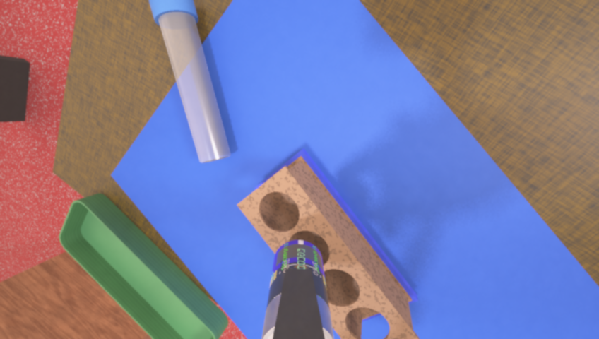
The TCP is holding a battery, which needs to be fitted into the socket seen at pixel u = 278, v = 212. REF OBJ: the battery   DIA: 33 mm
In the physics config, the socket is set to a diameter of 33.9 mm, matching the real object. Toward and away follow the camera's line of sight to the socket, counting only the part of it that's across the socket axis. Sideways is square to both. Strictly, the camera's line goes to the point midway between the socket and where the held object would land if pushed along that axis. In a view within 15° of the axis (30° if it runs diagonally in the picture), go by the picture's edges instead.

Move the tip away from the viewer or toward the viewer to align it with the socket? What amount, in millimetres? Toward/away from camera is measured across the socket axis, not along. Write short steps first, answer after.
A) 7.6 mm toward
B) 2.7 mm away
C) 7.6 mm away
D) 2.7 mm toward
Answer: Tip at (298, 260), socket at (278, 212)
Gap along the axis ≈ 23.4 mm
Pushed straight in, it lands at (306, 242)
Its miss has a component of 8.4 px away from the viewer
Scale that way ≈ 1.1 px/mm
Offset = 8.4 / 1.1 = 7.6 mm
So: A
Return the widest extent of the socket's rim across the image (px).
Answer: 43 px
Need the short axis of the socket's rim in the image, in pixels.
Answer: 37 px
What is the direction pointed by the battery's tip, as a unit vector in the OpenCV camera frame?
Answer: [0.00, -0.28, 0.96]
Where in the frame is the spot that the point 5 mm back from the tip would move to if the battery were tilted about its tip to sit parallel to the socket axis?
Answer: (295, 265)
